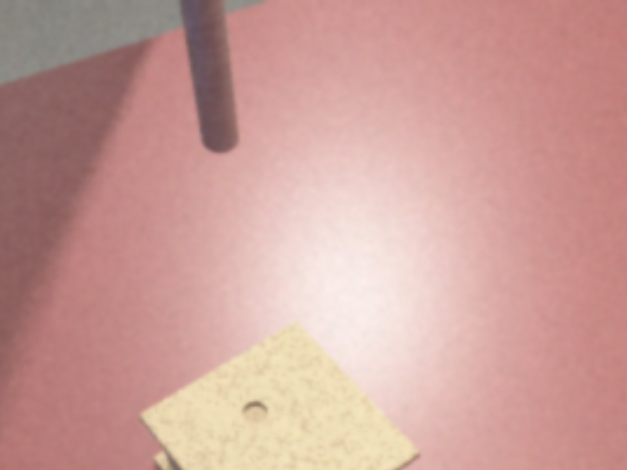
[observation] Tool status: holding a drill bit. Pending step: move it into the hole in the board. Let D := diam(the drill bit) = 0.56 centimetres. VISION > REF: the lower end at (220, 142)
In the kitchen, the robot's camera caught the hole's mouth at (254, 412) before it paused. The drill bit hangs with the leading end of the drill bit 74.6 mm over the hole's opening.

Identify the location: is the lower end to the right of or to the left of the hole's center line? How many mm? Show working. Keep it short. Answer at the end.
Lower end at (220, 142), hole at (254, 412)
Gap along the axis ≈ 74.6 mm
Pushed straight in, it lands at (257, 420)
Its miss has a component of 1.7 px right
Scale that way ≈ 4.32 px/mm
Offset = 1.7 / 4.32 = 0.4 mm
Answer: right, 0.4 mm

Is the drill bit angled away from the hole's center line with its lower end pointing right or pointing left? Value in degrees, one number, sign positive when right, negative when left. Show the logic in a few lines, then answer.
Lower end at (220, 142)
10 mm back along its center line: (212, 79)
If it were straight, that would be at (212, 79)
The difference has a component of 0.0 px left
At about 7.32 px/mm, that's 0.0 / 7.32 = 0.0 mm
Its rear end leans asin(0.0 / 10) = 0° that way
Answer: 0

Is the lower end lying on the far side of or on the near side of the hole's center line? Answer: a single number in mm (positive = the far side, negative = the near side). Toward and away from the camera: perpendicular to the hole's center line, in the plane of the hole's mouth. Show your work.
Lower end at (220, 142), hole at (254, 412)
Gap along the axis ≈ 74.6 mm
Pushed straight in, it lands at (257, 420)
Its miss has a component of 8.5 px to the near side
Scale that way ≈ 3.64 px/mm
Offset = 8.5 / 3.64 = 2.3 mm
Answer: -2.3
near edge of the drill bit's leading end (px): (222, 153)
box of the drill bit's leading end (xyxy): [205, 132, 235, 153]
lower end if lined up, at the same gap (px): (216, 131)
